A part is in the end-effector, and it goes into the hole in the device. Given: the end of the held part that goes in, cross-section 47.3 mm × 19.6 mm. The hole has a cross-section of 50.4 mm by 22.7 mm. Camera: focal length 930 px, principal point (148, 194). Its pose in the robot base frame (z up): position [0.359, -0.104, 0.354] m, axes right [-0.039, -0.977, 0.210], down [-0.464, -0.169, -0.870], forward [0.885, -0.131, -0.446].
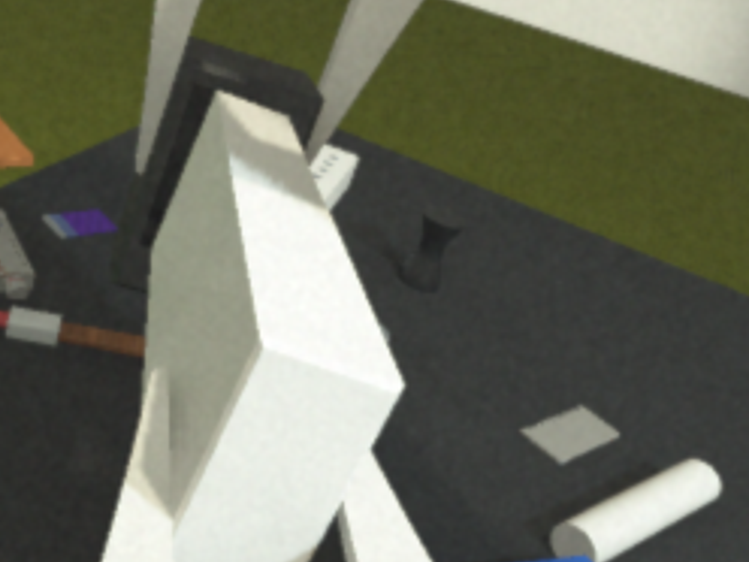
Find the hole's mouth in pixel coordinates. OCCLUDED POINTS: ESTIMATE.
(203, 177)

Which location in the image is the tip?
(217, 183)

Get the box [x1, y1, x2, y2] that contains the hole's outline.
[139, 82, 271, 266]

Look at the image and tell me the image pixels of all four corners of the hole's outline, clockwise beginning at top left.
(193, 82), (271, 107), (212, 266), (139, 244)

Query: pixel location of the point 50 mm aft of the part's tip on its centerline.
(227, 259)

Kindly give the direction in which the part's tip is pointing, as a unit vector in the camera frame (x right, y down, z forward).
[0.03, -0.34, 0.94]

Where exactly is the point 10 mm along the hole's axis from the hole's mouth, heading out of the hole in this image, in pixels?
(205, 189)

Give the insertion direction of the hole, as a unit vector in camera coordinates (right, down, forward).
[0.00, -0.35, 0.94]

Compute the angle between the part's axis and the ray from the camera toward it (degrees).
19 deg

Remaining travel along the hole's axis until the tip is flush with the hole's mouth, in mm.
Unclear at this size: about 1 to 29 mm. A closer look would settle it.

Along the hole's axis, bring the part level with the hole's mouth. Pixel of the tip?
(214, 165)

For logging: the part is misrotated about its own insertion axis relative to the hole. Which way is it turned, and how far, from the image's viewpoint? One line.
clockwise 3 degrees

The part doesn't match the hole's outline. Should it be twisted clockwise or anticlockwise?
anticlockwise

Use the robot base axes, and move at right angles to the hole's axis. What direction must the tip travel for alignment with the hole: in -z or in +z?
-z

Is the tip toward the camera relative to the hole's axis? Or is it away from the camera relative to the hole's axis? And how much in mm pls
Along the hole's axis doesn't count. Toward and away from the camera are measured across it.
Toward, 3.2 mm

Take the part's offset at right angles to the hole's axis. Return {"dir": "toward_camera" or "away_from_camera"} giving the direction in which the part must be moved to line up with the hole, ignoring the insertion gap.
{"dir": "away_from_camera"}

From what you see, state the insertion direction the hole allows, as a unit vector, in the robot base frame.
[0.99, -0.07, -0.12]

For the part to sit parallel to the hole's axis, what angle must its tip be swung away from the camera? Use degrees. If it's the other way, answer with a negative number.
-1

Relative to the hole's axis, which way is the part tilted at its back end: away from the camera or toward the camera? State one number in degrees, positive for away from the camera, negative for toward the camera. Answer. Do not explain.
-1

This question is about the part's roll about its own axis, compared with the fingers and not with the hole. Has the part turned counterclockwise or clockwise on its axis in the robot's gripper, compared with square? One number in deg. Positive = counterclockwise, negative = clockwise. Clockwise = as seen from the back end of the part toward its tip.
-22

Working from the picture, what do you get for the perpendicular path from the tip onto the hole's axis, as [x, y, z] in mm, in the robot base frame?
[-0.4, 2.1, -4.3]

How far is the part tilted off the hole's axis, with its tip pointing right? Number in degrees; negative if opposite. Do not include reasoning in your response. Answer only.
1

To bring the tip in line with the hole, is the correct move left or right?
Left
